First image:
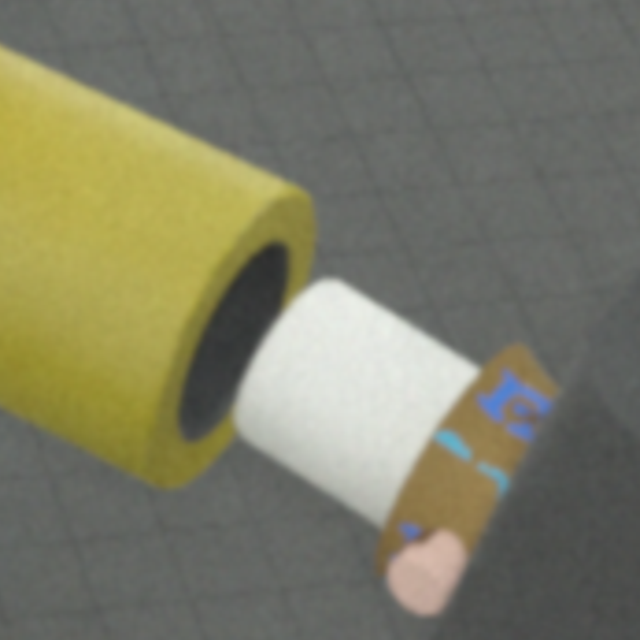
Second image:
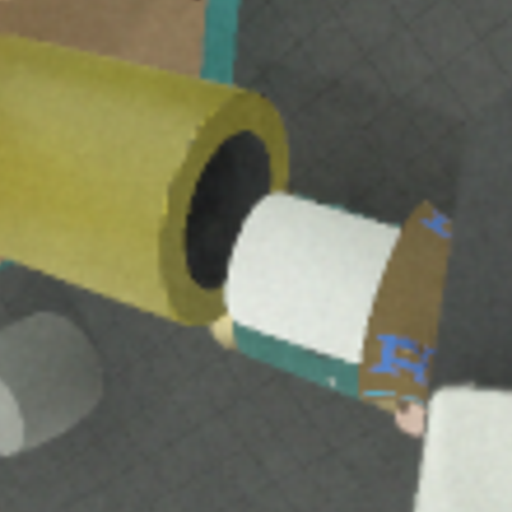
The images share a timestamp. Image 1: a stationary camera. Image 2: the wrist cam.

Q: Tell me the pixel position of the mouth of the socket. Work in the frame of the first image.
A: (235, 341)
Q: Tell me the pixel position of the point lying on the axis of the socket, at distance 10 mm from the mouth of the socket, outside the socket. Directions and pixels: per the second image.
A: (290, 228)
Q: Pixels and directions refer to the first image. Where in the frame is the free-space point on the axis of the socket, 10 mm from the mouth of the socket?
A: (316, 381)
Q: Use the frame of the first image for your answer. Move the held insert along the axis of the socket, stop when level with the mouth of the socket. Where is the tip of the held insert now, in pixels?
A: (224, 325)
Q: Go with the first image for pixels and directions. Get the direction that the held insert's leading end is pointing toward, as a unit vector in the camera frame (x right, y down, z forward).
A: [-0.78, -0.47, 0.41]
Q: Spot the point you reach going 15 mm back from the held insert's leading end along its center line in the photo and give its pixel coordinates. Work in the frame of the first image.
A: (403, 431)
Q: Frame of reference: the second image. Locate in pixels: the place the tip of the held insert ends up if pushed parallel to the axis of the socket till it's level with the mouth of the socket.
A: (211, 243)
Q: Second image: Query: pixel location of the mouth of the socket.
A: (230, 211)
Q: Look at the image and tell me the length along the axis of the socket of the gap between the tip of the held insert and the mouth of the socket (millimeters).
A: 7.3
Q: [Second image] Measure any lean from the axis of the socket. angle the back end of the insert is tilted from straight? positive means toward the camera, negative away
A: -6.1°
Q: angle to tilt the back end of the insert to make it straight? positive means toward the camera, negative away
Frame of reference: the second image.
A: +6.1°
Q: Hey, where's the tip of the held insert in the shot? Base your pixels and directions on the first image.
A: (284, 355)
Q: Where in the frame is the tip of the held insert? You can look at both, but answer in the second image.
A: (256, 257)
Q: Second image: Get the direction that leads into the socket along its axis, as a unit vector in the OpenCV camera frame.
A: [-0.93, -0.24, 0.27]
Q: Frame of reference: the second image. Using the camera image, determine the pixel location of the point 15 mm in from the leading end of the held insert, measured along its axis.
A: (355, 289)
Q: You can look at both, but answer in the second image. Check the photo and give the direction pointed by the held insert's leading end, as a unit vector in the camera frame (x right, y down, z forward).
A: [-0.95, -0.27, 0.17]
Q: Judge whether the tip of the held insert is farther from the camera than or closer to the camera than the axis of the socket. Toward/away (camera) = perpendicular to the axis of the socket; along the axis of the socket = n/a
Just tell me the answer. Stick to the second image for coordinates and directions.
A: closer
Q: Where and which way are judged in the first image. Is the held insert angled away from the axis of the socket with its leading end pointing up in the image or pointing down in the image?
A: up
